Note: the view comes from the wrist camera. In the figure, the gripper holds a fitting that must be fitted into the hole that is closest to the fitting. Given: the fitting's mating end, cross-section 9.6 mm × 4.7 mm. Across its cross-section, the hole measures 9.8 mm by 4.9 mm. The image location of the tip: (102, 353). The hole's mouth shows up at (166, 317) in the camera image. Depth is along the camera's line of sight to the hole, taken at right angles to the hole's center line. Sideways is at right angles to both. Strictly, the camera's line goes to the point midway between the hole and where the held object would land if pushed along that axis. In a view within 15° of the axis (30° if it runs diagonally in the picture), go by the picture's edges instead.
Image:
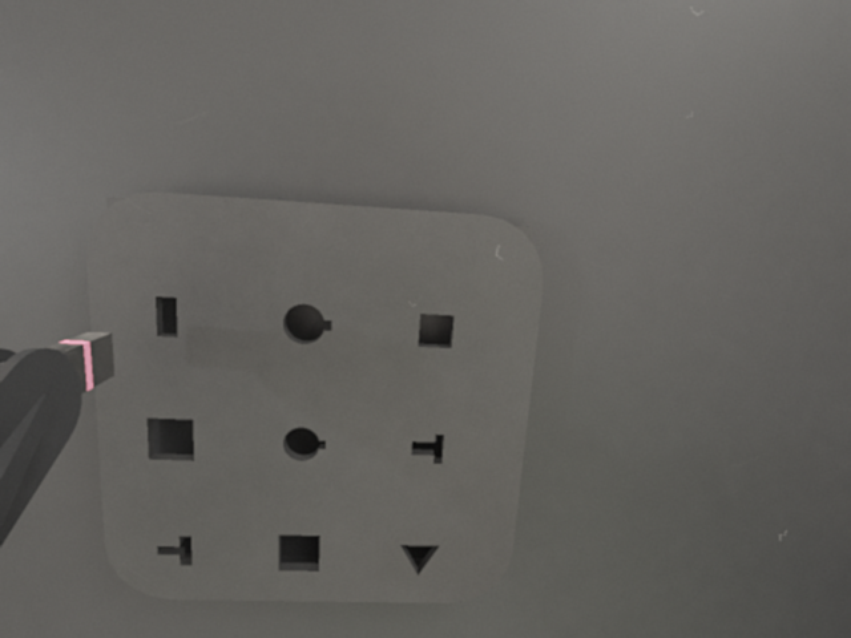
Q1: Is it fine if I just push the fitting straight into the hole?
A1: No. Shift the fitting 1 mm toward the top of the picture and 10 mm to the near side. Then guide it straight in.

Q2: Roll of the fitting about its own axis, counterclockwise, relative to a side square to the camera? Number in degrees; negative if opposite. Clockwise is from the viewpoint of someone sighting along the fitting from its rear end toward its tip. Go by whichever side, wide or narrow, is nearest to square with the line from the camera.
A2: -27

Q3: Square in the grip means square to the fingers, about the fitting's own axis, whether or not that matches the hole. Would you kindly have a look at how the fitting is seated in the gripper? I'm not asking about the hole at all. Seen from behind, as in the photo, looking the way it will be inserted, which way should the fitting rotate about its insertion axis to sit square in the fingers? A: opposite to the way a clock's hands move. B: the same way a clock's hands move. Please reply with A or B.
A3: A

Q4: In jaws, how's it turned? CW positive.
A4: +3°

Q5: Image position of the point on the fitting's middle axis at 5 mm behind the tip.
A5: (88, 360)

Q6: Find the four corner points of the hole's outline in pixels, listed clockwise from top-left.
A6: (155, 296), (176, 297), (177, 337), (156, 336)

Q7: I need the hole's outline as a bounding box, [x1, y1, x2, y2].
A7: [155, 296, 177, 337]

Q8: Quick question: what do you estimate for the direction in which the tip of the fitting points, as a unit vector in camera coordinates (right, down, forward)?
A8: [-0.04, -0.20, 0.98]

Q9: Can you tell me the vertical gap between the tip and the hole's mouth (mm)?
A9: 14

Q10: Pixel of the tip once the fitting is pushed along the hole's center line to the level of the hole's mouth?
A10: (134, 338)
